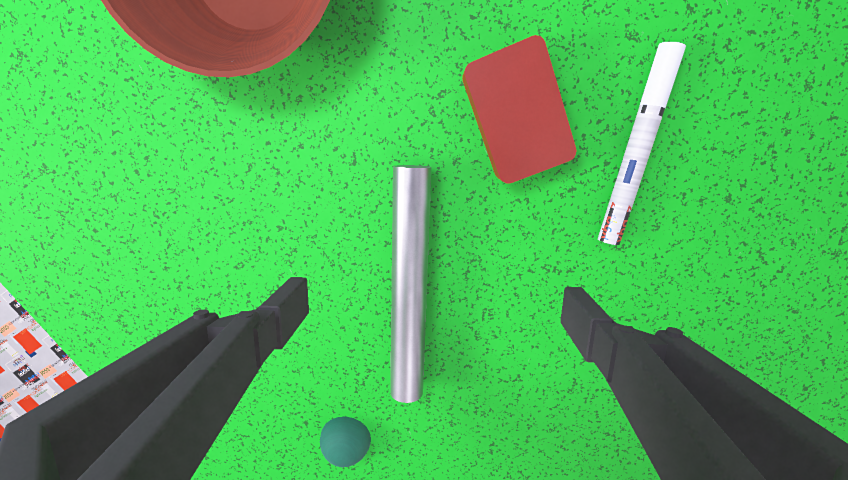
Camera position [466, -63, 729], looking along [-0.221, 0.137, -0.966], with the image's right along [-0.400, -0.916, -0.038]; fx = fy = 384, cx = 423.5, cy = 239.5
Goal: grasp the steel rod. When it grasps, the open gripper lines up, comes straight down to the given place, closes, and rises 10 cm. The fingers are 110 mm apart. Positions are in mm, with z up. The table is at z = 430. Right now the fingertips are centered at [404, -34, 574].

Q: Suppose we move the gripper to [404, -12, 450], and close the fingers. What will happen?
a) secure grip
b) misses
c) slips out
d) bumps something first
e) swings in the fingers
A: c

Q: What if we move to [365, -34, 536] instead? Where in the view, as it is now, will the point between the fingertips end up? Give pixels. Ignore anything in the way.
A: [463, 333]

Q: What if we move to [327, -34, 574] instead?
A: [497, 437]

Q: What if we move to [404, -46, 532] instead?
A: [455, 259]

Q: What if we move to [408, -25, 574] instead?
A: [412, 299]
